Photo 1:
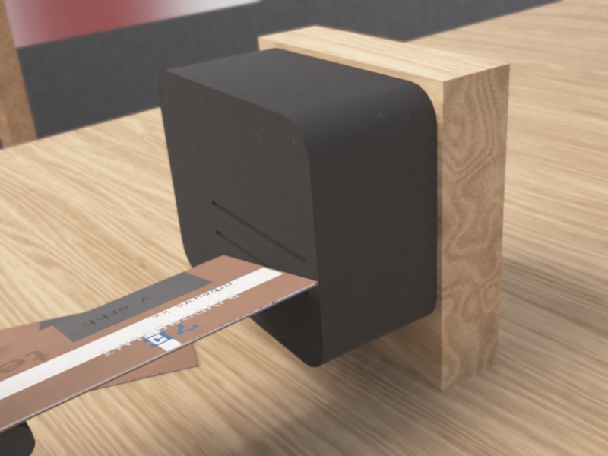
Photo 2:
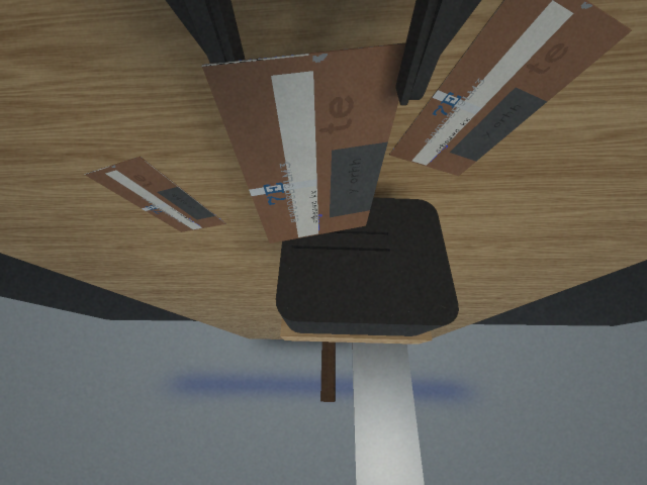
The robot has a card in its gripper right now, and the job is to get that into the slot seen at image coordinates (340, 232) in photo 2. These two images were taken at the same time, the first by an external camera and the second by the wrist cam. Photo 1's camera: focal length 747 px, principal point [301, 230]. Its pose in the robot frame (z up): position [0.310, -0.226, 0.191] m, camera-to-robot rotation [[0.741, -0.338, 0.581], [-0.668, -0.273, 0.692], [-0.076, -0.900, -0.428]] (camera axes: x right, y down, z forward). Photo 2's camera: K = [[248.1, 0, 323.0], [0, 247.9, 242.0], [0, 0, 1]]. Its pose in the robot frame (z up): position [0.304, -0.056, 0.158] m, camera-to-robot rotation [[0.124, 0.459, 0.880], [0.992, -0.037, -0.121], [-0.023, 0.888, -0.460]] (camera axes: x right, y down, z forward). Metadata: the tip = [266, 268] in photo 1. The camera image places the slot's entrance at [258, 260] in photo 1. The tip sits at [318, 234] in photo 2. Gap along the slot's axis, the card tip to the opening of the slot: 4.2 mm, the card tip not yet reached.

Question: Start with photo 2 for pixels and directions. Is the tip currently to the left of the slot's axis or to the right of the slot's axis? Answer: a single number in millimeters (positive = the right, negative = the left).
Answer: -12.3
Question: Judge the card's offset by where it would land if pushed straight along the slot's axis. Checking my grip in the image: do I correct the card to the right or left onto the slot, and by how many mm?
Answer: Right, 12.3 mm
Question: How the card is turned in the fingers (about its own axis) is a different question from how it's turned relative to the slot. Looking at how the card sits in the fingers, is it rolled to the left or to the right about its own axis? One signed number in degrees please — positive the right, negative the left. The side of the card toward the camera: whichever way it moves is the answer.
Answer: 12
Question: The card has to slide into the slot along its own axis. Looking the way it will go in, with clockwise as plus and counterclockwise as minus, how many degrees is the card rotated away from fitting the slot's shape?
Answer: -13°
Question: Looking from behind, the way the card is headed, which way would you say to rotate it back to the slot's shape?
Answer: Clockwise.
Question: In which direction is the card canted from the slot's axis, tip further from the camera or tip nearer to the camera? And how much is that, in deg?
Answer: 2° nearer
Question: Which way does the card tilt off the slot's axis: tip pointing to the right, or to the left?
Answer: Right
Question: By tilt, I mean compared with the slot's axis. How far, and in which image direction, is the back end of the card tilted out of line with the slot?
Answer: 2° to the left
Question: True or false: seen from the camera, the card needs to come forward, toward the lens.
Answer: False
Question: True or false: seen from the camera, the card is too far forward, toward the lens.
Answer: True
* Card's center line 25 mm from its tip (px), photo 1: [188, 301]
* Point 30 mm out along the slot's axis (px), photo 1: [167, 293]
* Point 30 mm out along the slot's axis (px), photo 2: [346, 200]
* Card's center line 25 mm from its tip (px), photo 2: [317, 205]
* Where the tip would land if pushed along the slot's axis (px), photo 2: [318, 237]
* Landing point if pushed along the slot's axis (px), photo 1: [278, 263]
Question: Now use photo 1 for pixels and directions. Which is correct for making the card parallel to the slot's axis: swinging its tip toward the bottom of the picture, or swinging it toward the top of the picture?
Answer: Down
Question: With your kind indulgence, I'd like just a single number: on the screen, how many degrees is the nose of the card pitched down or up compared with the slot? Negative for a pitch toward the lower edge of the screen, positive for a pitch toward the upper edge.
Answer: +3°
